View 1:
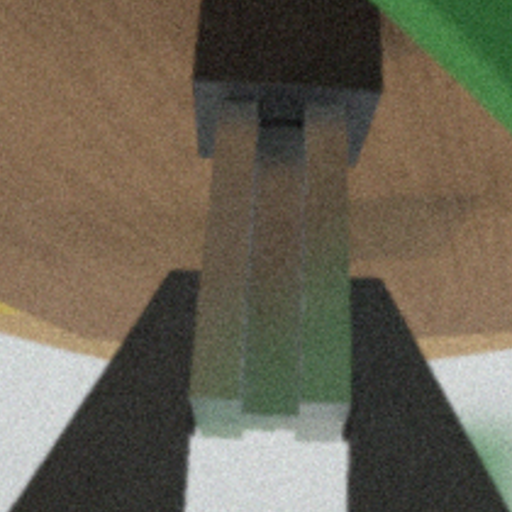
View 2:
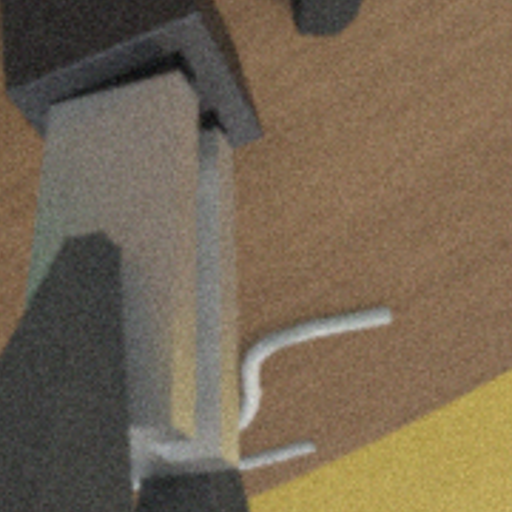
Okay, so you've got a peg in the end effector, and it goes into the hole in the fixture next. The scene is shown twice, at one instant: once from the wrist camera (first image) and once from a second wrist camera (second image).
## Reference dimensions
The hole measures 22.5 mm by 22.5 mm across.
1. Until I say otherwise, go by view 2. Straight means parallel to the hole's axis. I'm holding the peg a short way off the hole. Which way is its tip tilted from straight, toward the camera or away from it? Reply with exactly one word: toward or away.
toward

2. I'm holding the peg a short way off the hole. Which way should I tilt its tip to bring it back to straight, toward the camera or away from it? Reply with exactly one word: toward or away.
away

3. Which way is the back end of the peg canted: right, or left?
It's canted left.

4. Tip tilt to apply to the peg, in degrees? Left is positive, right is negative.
+11°

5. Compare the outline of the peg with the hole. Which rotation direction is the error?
Counterclockwise

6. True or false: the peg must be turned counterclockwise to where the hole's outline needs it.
False
